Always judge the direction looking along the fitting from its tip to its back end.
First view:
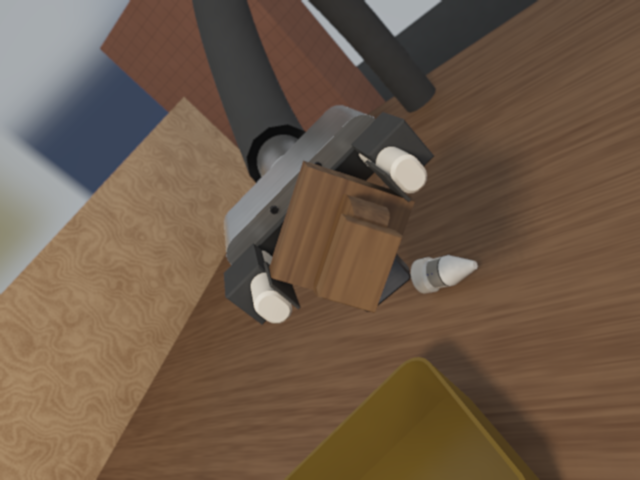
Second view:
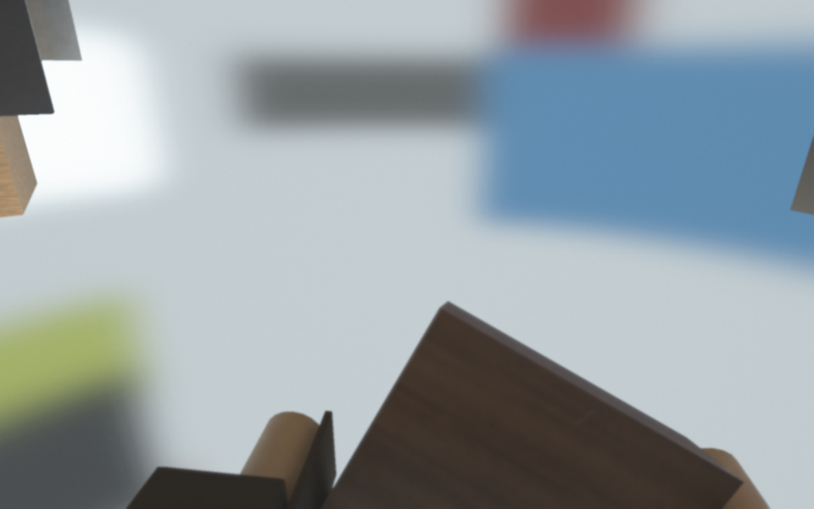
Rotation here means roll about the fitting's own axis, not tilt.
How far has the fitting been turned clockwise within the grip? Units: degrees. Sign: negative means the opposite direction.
-27
